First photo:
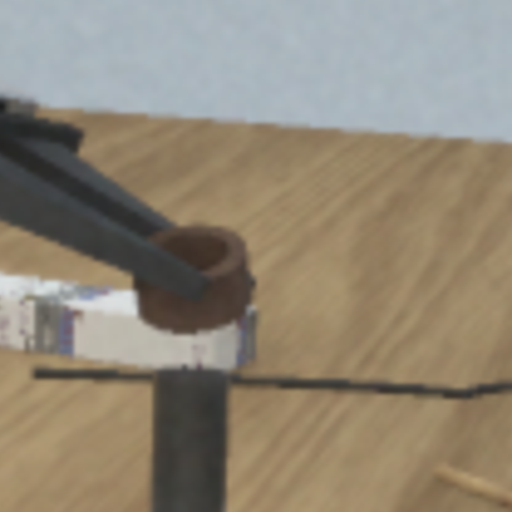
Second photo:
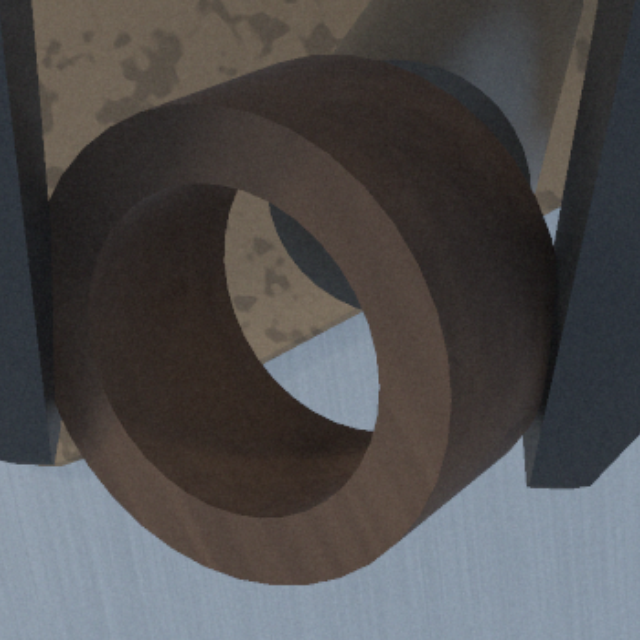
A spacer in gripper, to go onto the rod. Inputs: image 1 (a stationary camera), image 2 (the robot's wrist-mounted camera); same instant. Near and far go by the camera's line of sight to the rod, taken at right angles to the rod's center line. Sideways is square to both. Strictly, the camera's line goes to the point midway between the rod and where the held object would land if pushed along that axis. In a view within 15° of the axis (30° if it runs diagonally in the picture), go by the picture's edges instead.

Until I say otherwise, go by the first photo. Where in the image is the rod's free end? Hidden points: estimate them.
[192, 374]

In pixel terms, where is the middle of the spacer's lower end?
[195, 304]

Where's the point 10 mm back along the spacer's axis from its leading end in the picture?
[189, 264]

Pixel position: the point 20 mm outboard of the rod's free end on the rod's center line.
[195, 283]

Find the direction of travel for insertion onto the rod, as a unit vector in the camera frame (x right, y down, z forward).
[-0.05, 0.96, 0.28]

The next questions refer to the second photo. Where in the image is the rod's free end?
[397, 192]

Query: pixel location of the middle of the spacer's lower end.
[354, 283]

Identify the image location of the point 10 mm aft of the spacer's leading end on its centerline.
[254, 340]

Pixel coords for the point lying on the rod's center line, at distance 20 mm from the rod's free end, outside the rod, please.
[340, 313]

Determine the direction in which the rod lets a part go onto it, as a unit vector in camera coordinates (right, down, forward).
[0.21, -0.46, 0.86]

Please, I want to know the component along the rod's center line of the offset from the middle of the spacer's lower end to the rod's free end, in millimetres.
15.4 mm

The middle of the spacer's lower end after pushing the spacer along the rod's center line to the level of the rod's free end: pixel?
[396, 194]

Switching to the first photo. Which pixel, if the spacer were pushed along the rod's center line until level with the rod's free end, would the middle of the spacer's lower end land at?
[192, 374]

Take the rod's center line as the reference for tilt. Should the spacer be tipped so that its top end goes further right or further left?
right

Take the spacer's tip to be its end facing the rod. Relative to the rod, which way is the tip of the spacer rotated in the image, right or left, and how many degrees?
Right, 8 degrees

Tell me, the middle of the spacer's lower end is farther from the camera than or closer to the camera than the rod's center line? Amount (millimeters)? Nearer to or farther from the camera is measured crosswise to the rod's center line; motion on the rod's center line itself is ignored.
0.0 mm

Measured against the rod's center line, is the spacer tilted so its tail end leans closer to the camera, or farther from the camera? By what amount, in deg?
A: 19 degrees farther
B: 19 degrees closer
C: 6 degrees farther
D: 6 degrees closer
B

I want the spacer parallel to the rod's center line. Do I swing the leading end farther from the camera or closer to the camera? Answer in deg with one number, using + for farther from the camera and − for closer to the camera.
-19

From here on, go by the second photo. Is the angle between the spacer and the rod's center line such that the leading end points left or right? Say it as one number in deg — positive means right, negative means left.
20

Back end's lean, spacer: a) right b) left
b
